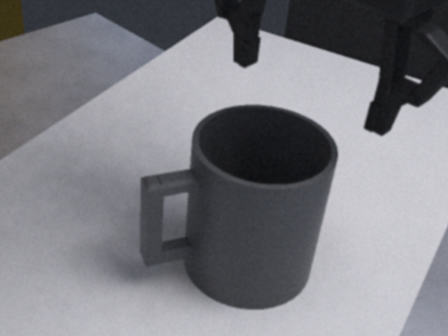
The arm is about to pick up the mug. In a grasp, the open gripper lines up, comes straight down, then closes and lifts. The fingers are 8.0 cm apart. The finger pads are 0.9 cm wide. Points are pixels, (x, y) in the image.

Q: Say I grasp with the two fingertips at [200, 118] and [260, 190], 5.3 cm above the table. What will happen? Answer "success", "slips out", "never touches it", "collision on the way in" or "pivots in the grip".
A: success
